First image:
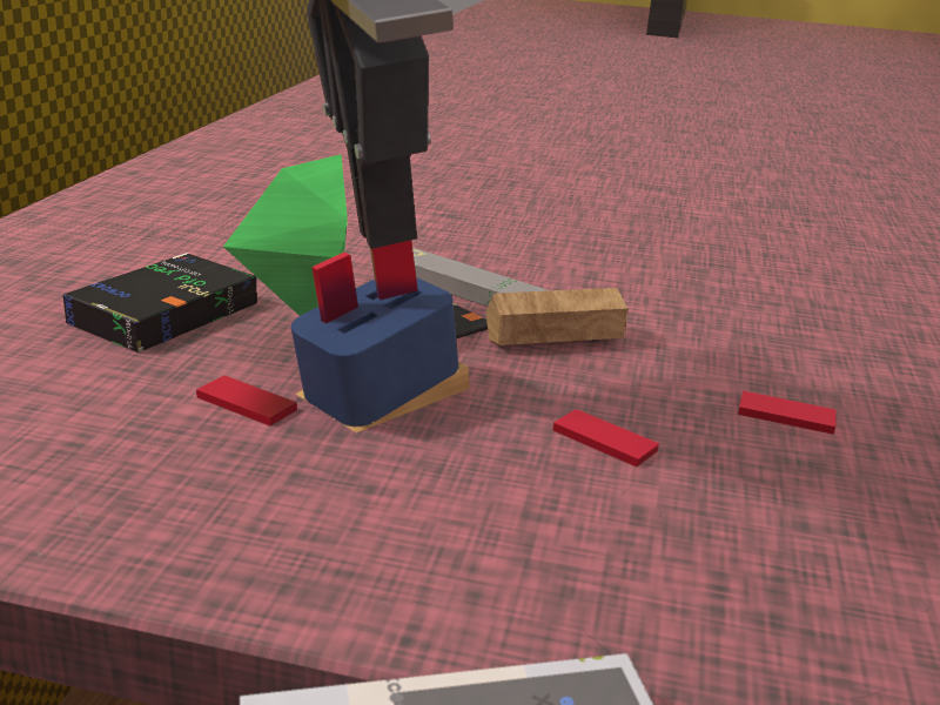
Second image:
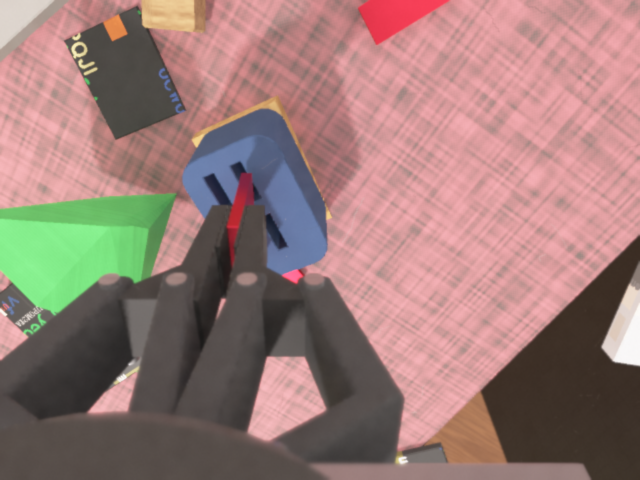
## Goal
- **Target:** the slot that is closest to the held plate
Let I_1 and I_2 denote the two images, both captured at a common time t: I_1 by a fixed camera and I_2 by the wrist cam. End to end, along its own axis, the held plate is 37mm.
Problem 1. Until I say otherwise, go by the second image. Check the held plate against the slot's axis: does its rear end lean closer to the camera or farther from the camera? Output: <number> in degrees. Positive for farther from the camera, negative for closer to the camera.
+1
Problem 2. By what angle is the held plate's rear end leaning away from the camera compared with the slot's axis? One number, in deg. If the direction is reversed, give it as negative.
+1
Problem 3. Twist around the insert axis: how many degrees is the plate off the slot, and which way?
24°, clockwise
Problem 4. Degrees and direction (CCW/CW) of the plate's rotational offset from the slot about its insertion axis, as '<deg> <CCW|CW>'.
24 CW
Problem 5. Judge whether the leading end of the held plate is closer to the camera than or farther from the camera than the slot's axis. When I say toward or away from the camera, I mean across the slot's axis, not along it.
farther
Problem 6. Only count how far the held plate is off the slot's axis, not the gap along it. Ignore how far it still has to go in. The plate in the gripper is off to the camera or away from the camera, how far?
Away from the camera, 1.9 mm.
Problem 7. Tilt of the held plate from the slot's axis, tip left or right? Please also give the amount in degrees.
left, 1°
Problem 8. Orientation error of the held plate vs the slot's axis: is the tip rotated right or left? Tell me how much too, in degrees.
left, 1°
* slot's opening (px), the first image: [403, 298]
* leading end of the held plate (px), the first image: [397, 293]
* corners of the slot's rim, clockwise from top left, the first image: [384, 304], [415, 288], [422, 292], [391, 308]
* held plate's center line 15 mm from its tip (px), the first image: [392, 259]
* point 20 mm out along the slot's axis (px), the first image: [397, 251]
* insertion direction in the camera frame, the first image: [0.07, 0.84, 0.54]
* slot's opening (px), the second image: [245, 182]
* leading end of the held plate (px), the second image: [248, 192]
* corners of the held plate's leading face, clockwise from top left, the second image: [241, 172], [251, 172], [254, 211], [244, 211]
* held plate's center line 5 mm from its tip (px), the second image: [246, 199]
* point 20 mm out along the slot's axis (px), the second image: [238, 208]
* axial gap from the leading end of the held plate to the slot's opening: 3.1 mm
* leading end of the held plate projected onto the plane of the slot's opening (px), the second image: [249, 188]
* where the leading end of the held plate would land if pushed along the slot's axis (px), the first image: [398, 301]
